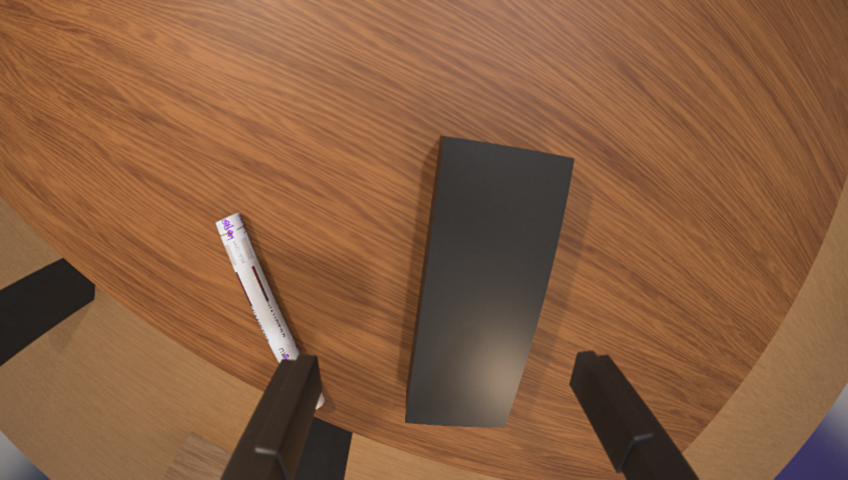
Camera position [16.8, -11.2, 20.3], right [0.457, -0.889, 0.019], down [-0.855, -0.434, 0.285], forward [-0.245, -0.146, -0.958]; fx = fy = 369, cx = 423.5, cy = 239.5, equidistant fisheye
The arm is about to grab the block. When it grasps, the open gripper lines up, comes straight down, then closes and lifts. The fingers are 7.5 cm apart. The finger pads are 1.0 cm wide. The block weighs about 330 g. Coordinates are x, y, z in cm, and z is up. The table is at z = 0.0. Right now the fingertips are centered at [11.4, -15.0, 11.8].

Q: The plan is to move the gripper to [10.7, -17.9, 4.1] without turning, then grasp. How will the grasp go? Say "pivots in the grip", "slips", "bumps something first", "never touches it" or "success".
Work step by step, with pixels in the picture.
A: Open fingertips: [407, 310] and [553, 308]
Their height above the table: 4.1 cm
Way in: clear.
Between the pads: nothing. They close 0.7 cm short of it.
Answer: never touches it

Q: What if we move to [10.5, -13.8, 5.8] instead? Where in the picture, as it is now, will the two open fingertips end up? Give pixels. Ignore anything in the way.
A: [320, 294] and [491, 295]

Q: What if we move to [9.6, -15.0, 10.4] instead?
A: [313, 381] and [529, 381]

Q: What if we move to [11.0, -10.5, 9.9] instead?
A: [215, 286] and [434, 293]

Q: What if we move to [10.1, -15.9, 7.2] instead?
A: [354, 337] and [531, 335]

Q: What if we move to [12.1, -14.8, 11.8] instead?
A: [322, 352] and [581, 348]

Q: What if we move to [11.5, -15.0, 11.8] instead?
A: [322, 369] and [575, 364]

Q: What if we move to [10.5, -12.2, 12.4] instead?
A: [220, 361] and [483, 373]

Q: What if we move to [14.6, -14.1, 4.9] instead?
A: [366, 209] and [538, 211]
